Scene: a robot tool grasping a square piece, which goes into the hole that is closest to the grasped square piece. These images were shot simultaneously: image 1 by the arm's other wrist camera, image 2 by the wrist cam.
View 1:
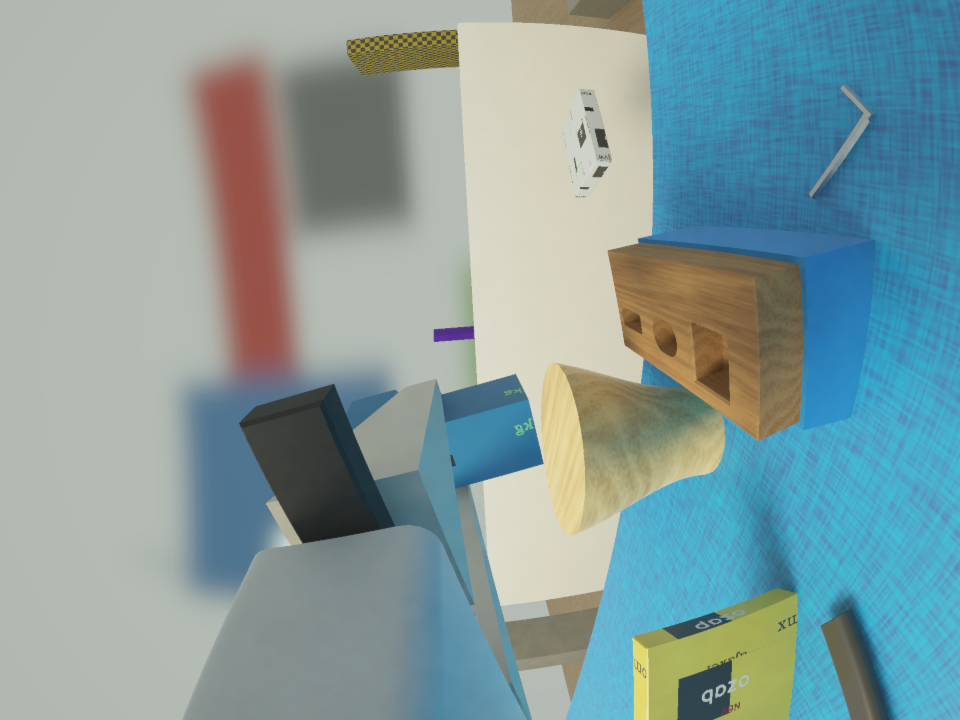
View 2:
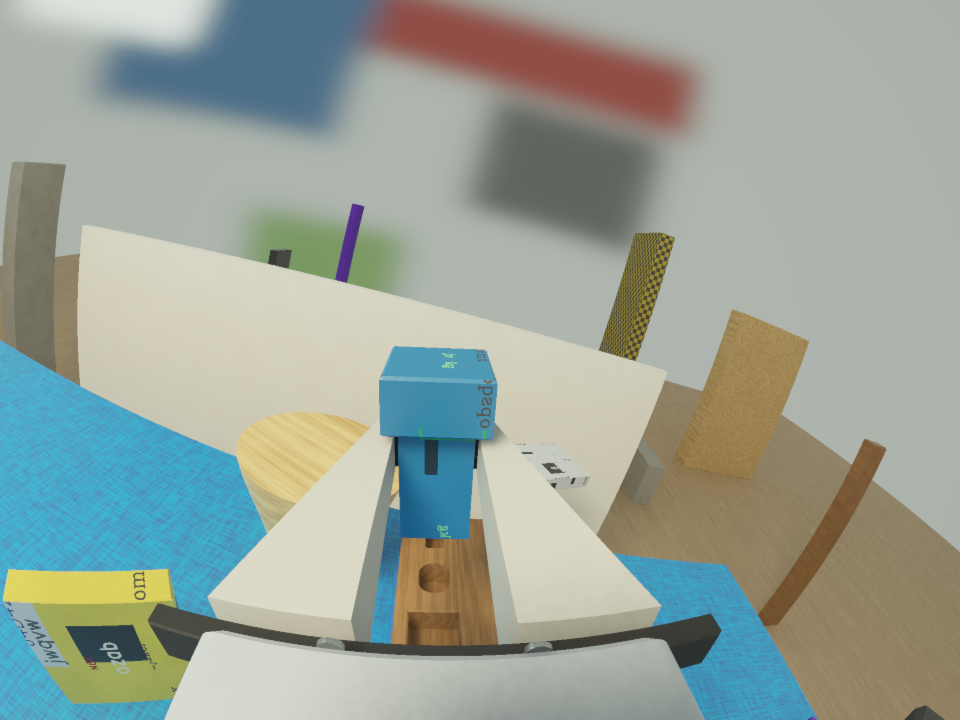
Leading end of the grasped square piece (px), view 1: (529, 417)
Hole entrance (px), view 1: (708, 361)
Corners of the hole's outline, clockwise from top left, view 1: (689, 322), (725, 338), (728, 403), (694, 380)
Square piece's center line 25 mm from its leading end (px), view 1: (461, 436)
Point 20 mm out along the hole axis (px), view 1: (665, 375)
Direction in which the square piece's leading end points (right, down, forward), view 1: [0.96, -0.27, 0.00]
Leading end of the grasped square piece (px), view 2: (435, 518)
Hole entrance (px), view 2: (433, 630)
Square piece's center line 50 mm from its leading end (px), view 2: (437, 401)
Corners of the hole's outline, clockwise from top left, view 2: (408, 610), (459, 611), (461, 650), (406, 649)
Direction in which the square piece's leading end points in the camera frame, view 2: [-0.06, 0.96, 0.29]
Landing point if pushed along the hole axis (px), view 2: (434, 630)
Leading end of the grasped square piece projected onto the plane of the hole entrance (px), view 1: (708, 360)

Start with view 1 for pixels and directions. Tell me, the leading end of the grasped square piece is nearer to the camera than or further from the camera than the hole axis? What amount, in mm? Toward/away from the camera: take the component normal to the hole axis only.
Nearer, 0.1 mm
